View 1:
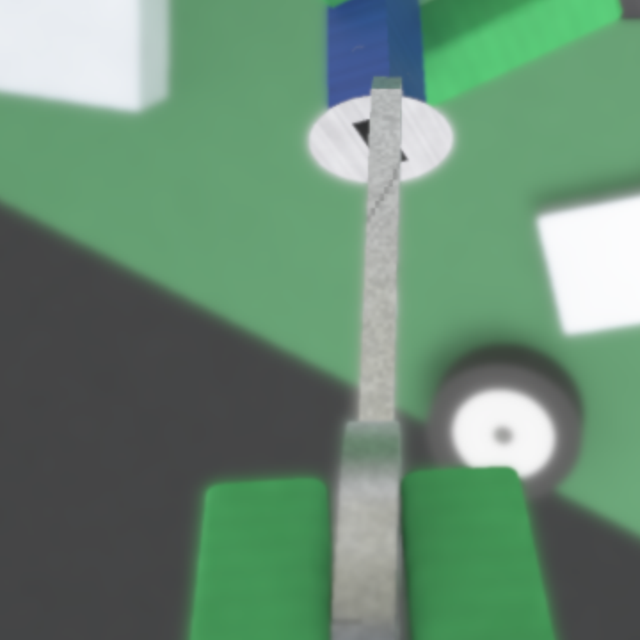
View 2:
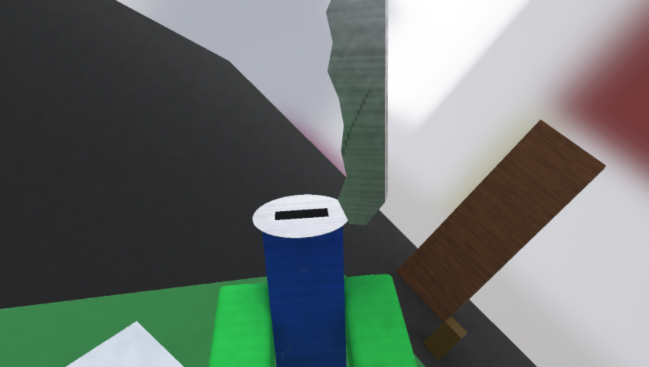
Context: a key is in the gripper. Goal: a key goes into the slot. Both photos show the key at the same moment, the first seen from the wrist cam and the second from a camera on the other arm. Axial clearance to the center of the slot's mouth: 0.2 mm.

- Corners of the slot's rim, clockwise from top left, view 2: [275, 211], [327, 208], [329, 217], [274, 220]
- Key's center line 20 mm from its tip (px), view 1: [381, 310]
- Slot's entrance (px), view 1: [381, 142]
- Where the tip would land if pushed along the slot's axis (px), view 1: [387, 82]

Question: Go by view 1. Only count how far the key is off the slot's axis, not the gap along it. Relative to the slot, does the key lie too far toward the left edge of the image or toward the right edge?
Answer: It lies too far toward the right edge.
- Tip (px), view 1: [388, 84]

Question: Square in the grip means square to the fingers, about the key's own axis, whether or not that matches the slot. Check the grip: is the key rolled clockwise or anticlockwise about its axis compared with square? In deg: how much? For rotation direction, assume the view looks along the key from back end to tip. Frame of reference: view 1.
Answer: 2° anticlockwise

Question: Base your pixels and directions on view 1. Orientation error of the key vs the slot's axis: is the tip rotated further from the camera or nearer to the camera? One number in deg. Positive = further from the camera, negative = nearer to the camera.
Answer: -1
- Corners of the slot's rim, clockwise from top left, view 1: [351, 123], [380, 115], [409, 159], [381, 167]
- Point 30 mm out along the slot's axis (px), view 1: [395, 479]
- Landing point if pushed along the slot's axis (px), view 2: [359, 222]

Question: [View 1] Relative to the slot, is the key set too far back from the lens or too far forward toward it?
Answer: Too far forward toward the lens, 7.7 mm.
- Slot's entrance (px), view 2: [301, 214]
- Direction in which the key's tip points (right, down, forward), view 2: [0.05, 0.94, 0.33]
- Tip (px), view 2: [359, 220]

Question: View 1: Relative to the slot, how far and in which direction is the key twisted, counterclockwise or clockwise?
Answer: It's twisted 20° clockwise.
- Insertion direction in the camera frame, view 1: [-0.05, -0.87, 0.49]

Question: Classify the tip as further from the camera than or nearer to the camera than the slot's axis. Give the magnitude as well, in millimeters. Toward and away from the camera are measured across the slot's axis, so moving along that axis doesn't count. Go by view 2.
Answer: 2.9 mm nearer
